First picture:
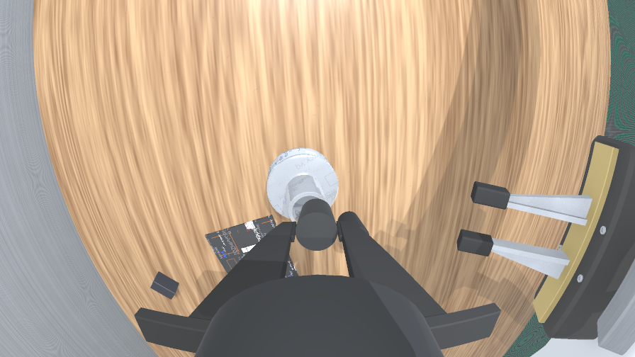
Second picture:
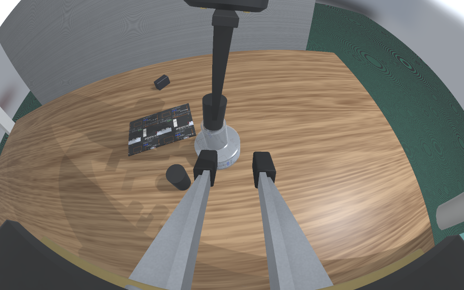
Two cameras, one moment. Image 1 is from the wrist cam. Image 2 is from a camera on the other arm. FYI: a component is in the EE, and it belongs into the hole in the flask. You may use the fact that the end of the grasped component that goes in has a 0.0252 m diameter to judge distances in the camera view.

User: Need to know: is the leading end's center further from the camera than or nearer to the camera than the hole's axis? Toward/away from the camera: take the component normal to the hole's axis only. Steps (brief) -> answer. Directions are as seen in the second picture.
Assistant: The second picture: leading end at (213, 123), hole at (213, 124)
The first picture: leading end at (316, 213), hole at (308, 210)
Let g be the gap along the axis, d the offset away from the second picture's camera, and s the offset to the right in the second picture
s ≈ 0.0 mm
In the second picture it looks 0.2 mm out along the axis: 0.64 g + 0.77 d = 0.2
In the first picture it looks 5.1 mm across the axis (right is positive): -1.0 d + 0.03 s = 5.1
Solving: g = 6.4 mm, d = -5.1 mm
Answer: nearer
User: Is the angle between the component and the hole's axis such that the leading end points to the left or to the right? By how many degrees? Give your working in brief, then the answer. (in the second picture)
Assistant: Leading end at (213, 123)
10 mm back along its center line: (213, 117)
If it were straight, that would be at (212, 118)
The difference has a component of 1.7 px to the right
At about 0.87 px/mm, that's 1.7 / 0.87 = 2.0 mm
Its rear end leans asin(2.0 / 10) = 12° that way, so its leading end points to the left
Answer: left, 12°
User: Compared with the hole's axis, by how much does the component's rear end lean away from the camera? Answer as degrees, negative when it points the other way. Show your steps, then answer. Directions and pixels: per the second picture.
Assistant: Leading end at (213, 123)
10 mm back along its center line: (213, 117)
If it were straight, that would be at (212, 118)
The difference has a component of 0.7 px further from the camera
At about 0.64 px/mm, that's 0.7 / 0.64 = 1.1 mm
Its rear end leans asin(1.1 / 10) = 6° that way, so its leading end points nearer to the camera
Answer: +6
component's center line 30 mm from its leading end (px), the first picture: (316, 229)
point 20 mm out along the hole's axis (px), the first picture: (312, 224)
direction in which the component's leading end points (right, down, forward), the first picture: [-0.01, -0.21, 0.98]
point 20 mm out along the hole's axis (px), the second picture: (210, 113)
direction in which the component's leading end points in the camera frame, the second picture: [-0.13, 0.66, 0.74]
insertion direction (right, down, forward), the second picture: [0.03, 0.55, 0.84]
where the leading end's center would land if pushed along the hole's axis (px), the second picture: (213, 127)
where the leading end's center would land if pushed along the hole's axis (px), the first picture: (315, 209)
